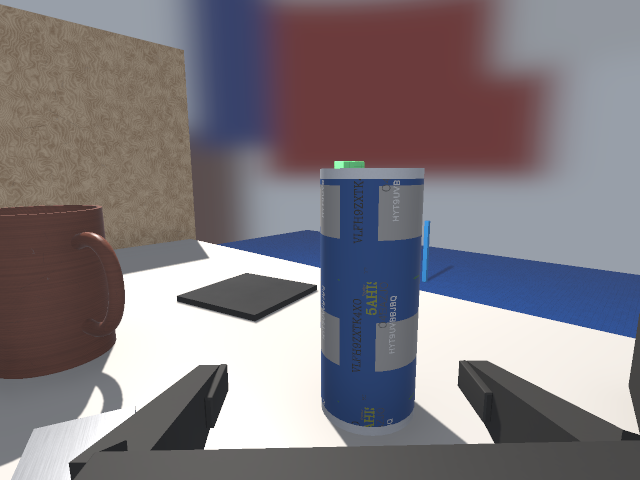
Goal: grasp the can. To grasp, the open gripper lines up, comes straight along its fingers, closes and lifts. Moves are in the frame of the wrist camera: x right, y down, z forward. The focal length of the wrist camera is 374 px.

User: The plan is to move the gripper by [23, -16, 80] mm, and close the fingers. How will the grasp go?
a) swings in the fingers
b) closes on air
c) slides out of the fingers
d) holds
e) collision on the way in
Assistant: d

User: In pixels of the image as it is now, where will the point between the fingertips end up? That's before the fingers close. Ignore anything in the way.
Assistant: [377, 290]

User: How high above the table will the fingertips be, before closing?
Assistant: 69 mm
